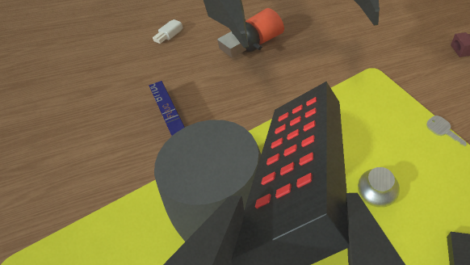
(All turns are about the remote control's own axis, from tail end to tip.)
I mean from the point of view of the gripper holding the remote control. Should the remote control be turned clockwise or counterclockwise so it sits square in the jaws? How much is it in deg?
Clockwise, 29°
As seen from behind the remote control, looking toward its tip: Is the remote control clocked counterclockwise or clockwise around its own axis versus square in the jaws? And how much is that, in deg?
Counterclockwise, 29°
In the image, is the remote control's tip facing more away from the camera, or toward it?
Away
